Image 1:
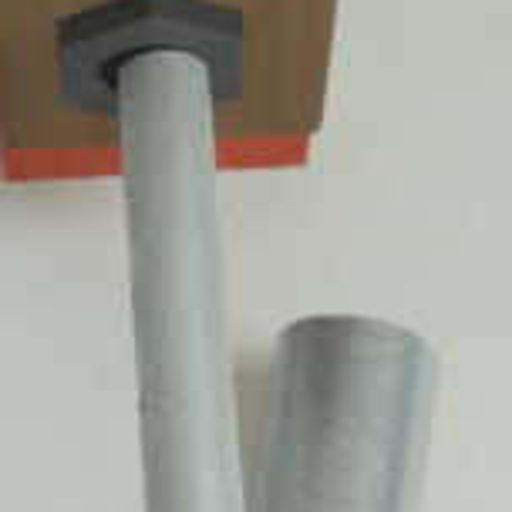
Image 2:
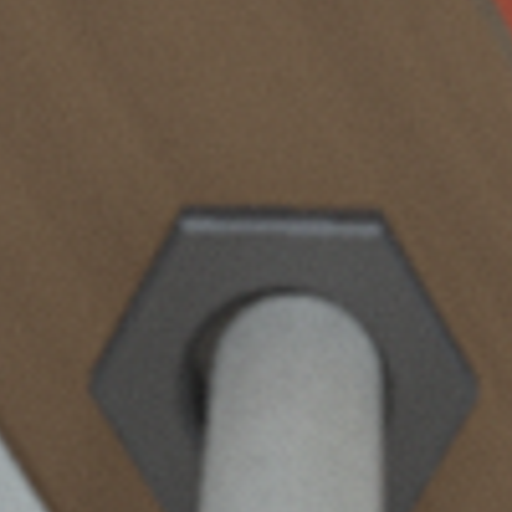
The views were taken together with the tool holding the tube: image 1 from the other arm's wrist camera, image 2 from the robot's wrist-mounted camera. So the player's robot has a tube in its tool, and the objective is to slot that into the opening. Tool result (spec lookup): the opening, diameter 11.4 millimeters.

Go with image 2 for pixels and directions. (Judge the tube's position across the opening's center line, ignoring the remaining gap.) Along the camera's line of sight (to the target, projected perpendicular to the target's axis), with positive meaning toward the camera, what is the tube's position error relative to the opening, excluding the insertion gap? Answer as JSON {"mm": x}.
{"mm": 1.1}
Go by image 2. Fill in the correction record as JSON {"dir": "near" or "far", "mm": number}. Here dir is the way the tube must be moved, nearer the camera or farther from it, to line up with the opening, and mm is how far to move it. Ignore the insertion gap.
{"dir": "far", "mm": 1.1}
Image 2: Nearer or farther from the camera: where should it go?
farther
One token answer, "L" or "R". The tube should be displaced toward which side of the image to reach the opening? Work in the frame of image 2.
L
